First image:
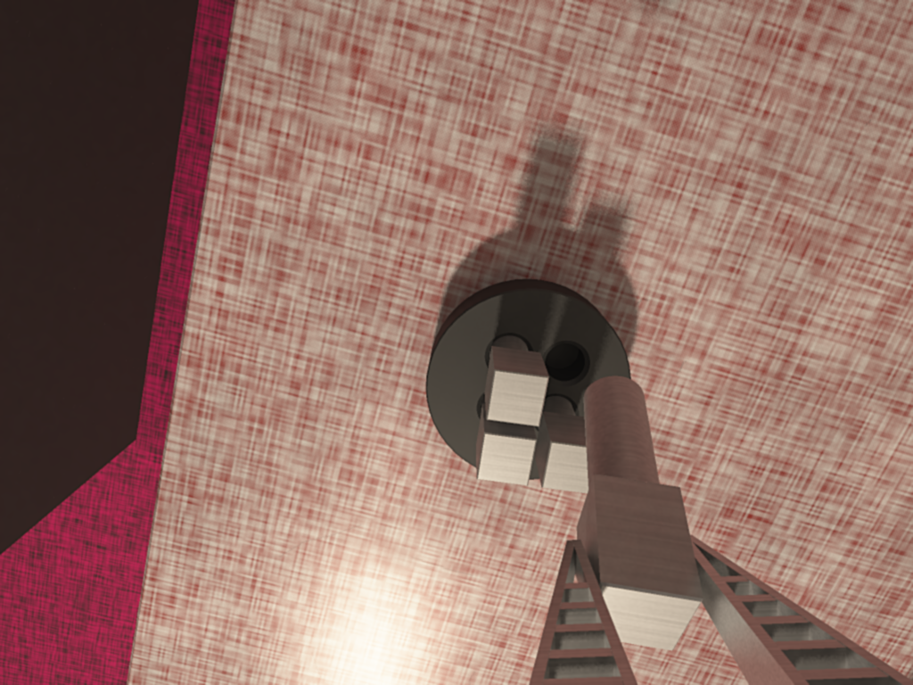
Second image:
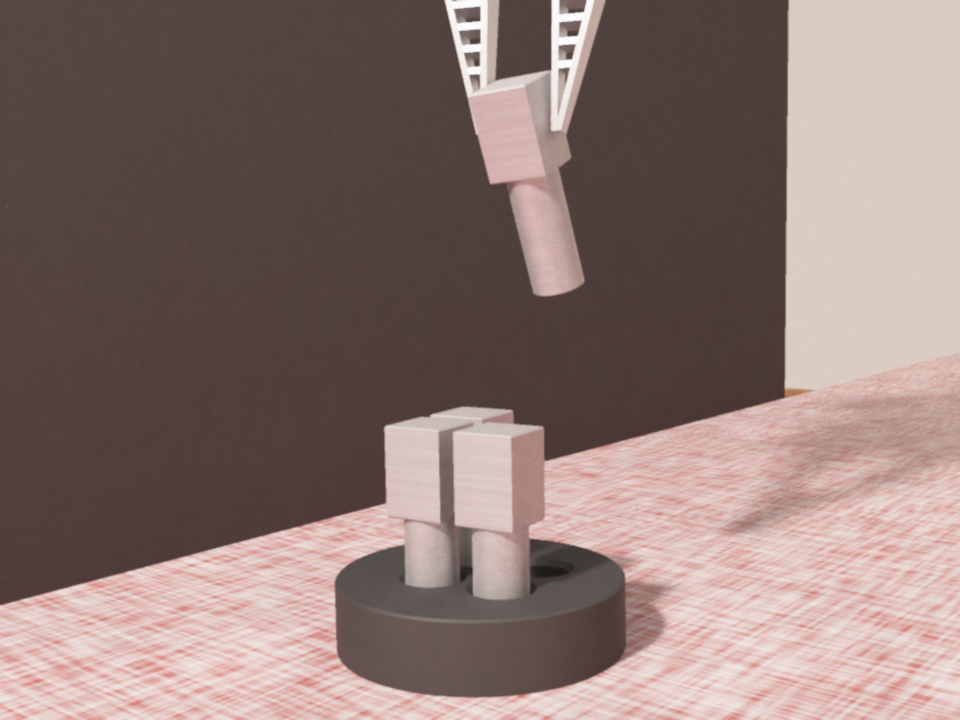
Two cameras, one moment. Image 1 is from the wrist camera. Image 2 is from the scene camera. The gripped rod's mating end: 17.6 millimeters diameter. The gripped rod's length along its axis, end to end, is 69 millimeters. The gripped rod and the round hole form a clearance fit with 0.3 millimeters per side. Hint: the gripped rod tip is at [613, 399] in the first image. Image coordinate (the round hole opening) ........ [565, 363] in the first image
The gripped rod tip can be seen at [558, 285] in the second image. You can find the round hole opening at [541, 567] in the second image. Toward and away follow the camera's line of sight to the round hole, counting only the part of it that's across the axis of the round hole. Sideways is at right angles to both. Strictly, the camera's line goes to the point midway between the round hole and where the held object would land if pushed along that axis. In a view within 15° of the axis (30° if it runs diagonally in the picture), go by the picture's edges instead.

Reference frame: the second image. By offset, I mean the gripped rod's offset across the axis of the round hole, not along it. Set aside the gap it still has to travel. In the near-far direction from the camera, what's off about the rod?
It's too far from the camera.

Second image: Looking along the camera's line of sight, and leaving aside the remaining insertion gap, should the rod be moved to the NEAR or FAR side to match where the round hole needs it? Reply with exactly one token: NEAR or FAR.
NEAR

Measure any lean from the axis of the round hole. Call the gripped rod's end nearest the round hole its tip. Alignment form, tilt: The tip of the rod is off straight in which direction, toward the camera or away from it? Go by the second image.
The tip is off straight by 16° away from the camera.

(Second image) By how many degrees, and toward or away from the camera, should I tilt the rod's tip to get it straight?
16 degrees, toward the camera.

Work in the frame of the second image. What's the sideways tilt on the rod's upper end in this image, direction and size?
Left, 12°

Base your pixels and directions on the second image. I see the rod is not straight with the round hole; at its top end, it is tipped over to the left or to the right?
It is tipped to the left.
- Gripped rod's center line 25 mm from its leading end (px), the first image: [620, 461]
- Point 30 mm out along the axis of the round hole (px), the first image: [576, 388]
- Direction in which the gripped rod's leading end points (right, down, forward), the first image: [0.13, -0.59, 0.80]
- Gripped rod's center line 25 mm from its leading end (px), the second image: [541, 215]
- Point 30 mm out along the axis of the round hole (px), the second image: [539, 477]
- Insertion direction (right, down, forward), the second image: [0.02, 0.99, 0.10]
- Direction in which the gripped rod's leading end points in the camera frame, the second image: [0.25, 0.90, 0.35]
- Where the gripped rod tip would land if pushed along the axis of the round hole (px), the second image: [561, 551]
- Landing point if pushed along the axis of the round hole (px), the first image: [567, 319]
